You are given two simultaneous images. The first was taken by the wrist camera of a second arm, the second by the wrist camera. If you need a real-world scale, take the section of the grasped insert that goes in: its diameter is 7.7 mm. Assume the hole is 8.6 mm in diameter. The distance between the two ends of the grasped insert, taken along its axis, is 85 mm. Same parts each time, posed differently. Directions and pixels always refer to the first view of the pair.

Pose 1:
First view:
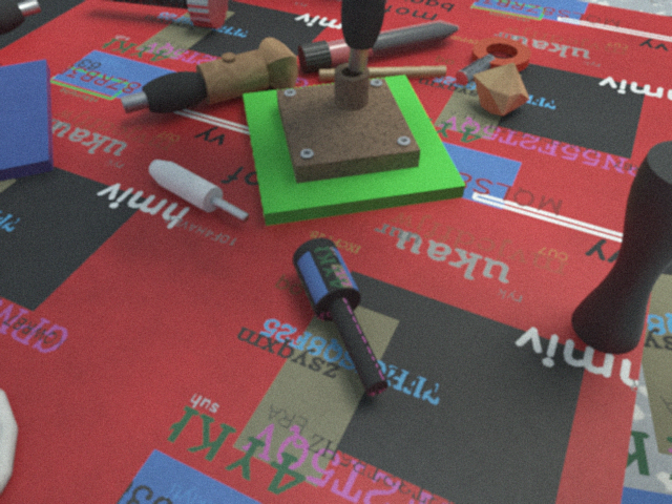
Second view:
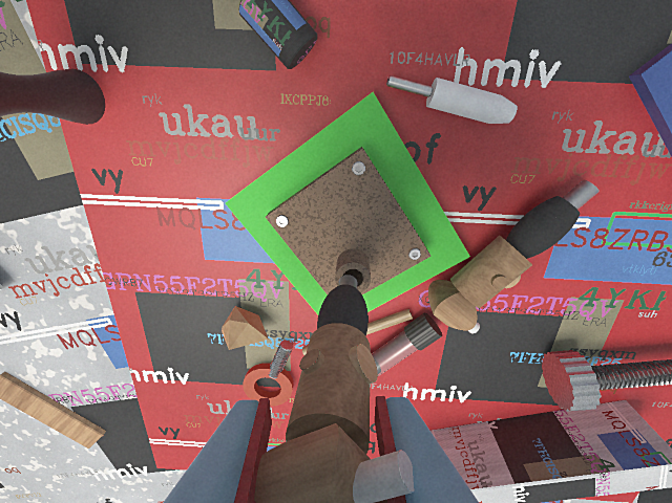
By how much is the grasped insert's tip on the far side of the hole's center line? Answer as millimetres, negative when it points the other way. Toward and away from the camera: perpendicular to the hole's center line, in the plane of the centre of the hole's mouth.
0
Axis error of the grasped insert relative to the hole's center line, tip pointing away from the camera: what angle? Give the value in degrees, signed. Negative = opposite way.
-2
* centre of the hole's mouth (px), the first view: (351, 71)

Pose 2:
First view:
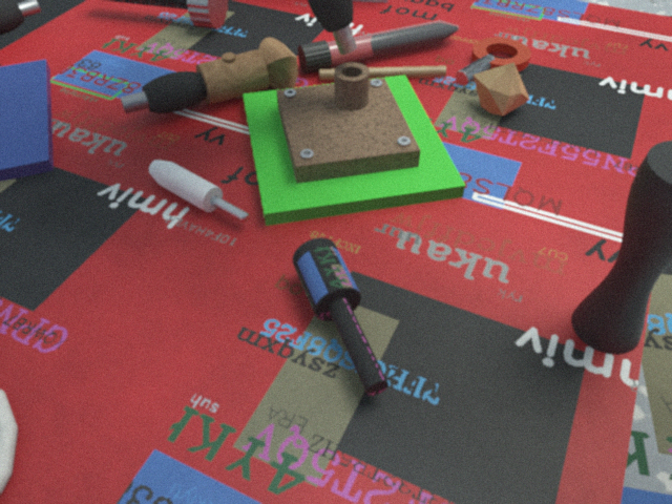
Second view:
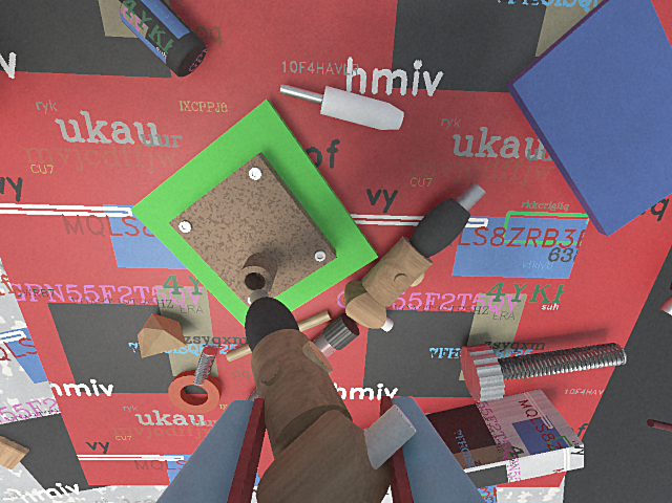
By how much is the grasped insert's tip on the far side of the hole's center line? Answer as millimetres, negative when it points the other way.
4
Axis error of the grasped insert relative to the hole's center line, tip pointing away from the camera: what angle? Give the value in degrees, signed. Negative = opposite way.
-8
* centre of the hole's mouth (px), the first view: (351, 71)

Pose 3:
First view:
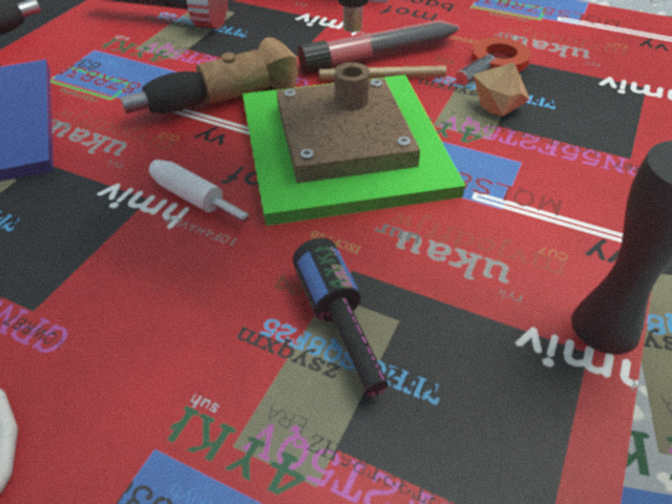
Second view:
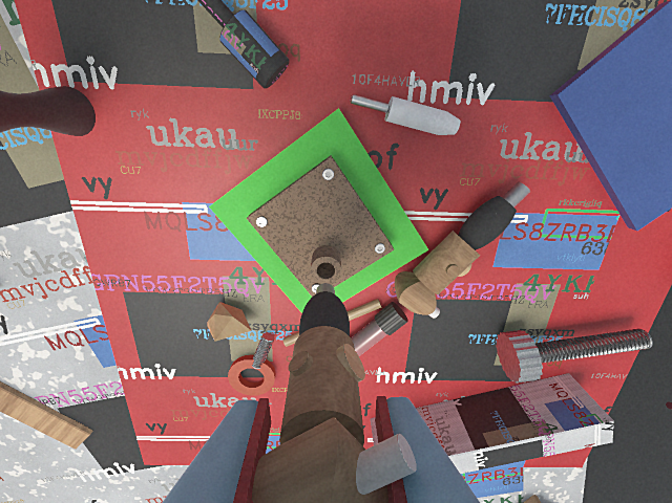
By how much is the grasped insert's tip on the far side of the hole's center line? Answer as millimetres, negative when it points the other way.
0
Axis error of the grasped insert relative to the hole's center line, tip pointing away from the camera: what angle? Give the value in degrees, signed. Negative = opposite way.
0
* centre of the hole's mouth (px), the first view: (351, 71)

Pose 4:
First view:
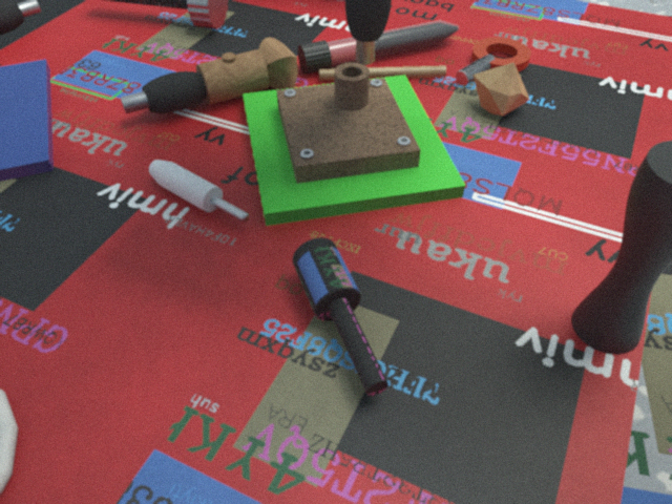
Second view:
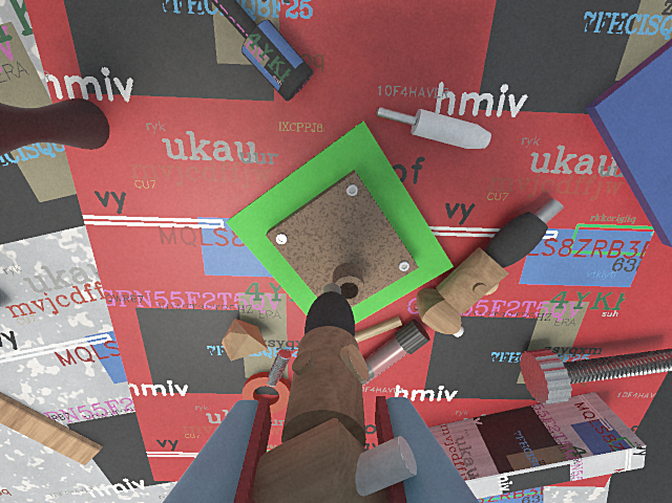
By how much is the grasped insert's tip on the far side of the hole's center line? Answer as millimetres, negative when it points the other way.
-8
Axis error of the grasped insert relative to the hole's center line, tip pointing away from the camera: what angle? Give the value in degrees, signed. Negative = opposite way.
1
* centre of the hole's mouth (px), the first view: (351, 71)

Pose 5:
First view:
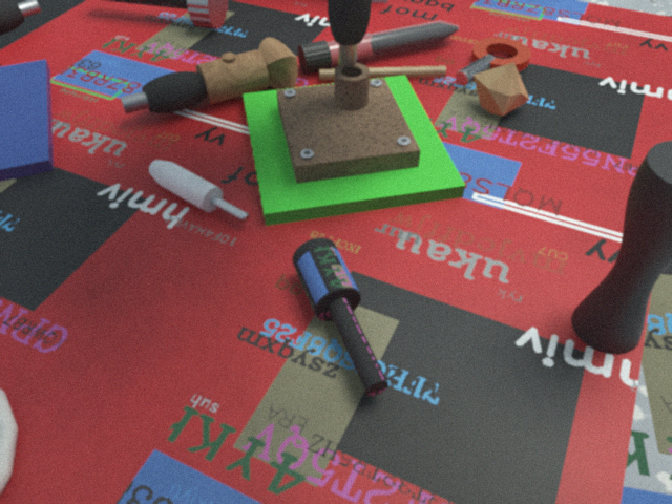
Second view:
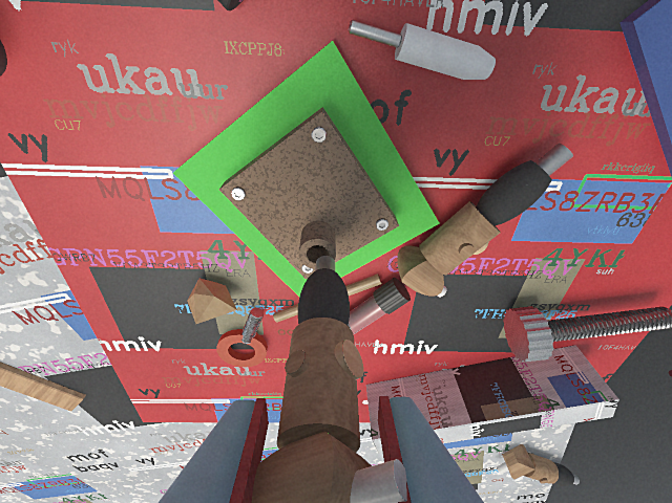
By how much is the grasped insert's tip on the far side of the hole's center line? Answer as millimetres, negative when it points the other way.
4
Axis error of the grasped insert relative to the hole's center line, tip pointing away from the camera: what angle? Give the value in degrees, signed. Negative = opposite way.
-1
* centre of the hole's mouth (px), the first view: (351, 71)
